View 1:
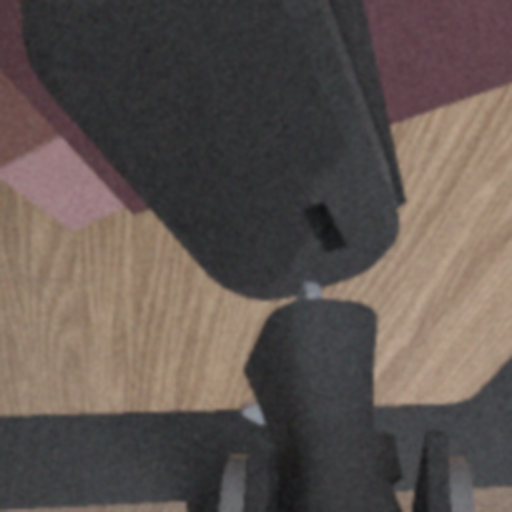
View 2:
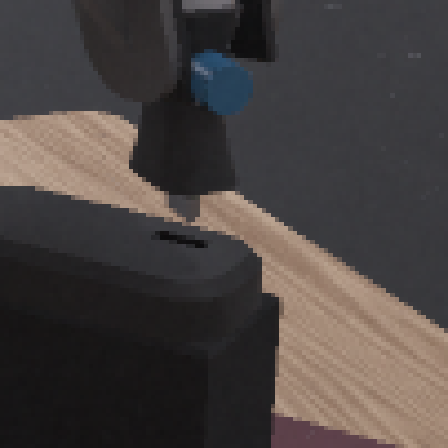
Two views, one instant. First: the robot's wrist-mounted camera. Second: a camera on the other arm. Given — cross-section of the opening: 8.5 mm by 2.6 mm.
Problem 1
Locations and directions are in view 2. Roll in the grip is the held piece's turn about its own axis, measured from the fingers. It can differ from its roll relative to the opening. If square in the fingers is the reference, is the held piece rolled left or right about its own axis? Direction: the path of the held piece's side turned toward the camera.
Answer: left
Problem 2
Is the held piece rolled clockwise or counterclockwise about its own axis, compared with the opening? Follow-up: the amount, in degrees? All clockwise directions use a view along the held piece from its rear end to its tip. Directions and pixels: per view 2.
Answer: clockwise, 37°
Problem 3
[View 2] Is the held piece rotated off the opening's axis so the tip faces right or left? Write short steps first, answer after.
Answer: Tip at [182, 213]
30 mm back along its center line: [184, 9]
If it were straight, that would be at [192, 11]
The difference has a component of 8.6 px left
At about 7.44 px/mm, that's 8.6 / 7.44 = 1.2 mm
Its rear end leans asin(1.2 / 30) = 2° that way, so its tip points right
Answer: right
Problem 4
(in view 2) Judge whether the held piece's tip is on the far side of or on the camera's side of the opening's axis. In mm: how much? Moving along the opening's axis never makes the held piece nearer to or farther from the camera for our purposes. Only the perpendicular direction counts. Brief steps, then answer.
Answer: View 2: tip at [182, 213], opening at [181, 239]
View 1: tip at [301, 300], opening at [324, 229]
Let g be the gap along the axis, d the offset away from view 2's camera, and s the offset to the right in view 2
s ≈ 0.0 mm
In view 2 it looks 3.7 mm out along the axis: 0.92 g + 0.39 d = 3.7
In view 1 it looks -3.9 mm across the axis (right is positive): 0.79 d + 0.61 s = -3.9
Solving: g = 6.1 mm, d = -4.9 mm
Answer: camera's side, 4.9 mm
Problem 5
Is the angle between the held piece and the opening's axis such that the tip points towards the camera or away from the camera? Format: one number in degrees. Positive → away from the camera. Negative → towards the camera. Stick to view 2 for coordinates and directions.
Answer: -2
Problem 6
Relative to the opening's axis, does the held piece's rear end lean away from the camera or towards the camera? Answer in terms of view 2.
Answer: away
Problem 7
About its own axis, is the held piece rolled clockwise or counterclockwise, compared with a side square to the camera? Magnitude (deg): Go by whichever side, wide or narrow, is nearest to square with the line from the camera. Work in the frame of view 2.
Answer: Unclear from this view: somewhere between 5° counterclockwise and 44° counterclockwise. I'd look again from closer, or from another side.
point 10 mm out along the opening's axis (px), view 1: [339, 310]
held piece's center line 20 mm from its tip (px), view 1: [328, 467]
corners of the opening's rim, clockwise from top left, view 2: [150, 235], [159, 230], [211, 242], [203, 248]
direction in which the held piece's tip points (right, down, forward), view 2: [-0.09, 0.91, 0.40]
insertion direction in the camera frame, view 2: [-0.13, 0.90, 0.41]
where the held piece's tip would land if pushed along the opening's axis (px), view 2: [180, 252]
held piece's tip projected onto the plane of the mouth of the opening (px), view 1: [293, 252]
